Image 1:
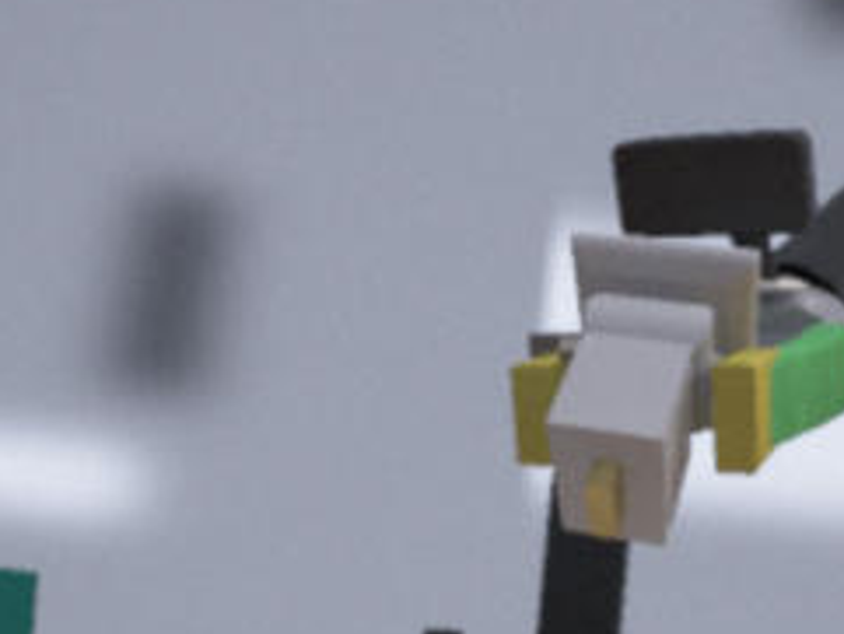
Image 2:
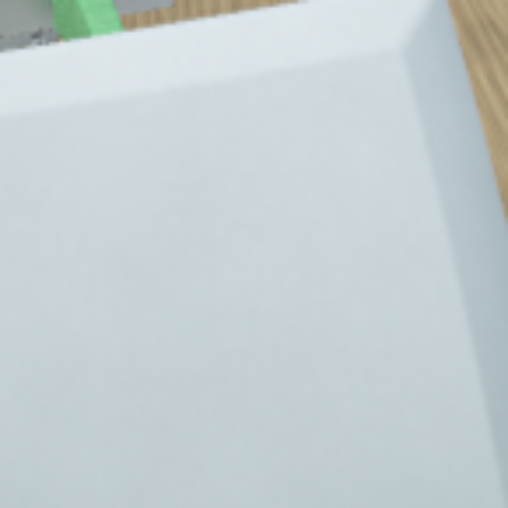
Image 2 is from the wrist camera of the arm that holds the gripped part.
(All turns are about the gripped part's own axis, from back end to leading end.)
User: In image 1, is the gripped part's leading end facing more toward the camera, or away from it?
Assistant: Toward
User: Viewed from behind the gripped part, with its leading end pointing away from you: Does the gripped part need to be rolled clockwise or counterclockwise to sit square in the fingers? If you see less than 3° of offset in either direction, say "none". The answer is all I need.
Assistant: Clockwise
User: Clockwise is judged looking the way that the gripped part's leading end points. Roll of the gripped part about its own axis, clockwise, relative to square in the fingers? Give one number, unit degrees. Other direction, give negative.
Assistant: -10
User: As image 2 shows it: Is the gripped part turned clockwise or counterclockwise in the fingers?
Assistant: Counterclockwise
